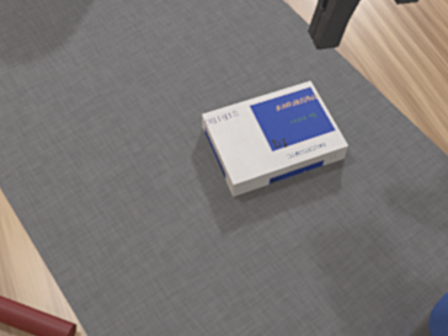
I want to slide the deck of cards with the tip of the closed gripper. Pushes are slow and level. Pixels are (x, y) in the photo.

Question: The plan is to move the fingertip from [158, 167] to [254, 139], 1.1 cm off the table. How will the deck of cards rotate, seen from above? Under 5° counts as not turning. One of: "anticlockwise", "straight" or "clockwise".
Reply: straight
